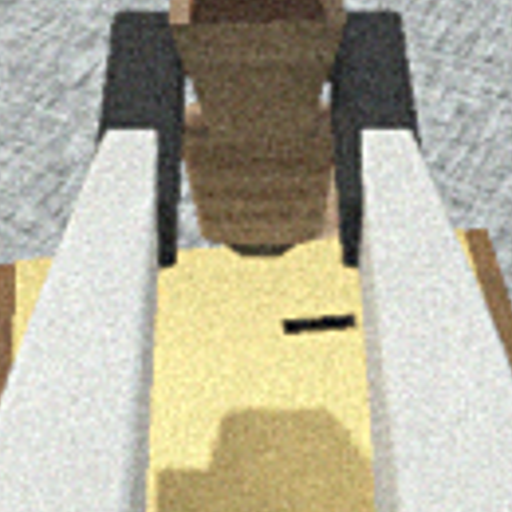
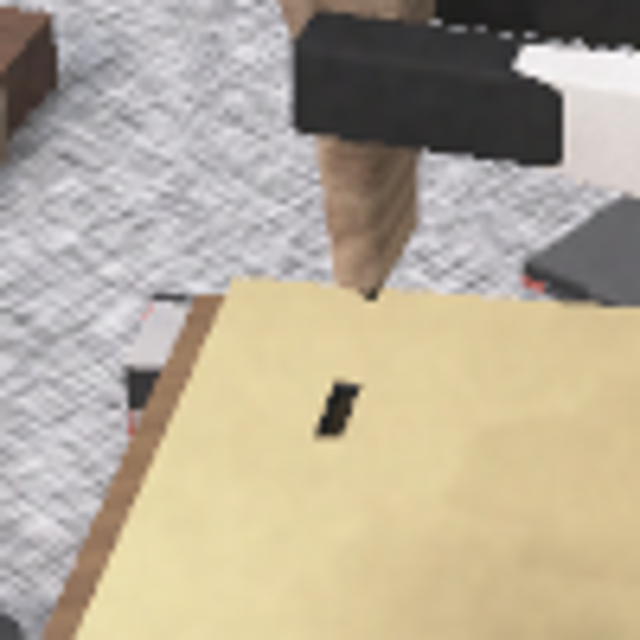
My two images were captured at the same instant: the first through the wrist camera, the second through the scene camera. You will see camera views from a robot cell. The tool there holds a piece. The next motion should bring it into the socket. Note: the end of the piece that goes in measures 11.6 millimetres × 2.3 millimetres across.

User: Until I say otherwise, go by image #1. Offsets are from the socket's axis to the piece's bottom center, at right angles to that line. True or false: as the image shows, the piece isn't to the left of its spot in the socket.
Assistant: False
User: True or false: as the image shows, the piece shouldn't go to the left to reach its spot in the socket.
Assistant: True
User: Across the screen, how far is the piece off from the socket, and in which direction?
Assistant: 10 mm to the left
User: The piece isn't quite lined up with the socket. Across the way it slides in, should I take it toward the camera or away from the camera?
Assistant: away
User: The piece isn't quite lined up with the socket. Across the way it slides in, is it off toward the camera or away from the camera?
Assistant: toward
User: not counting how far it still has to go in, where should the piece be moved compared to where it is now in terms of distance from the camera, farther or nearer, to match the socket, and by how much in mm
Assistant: farther, 10 mm
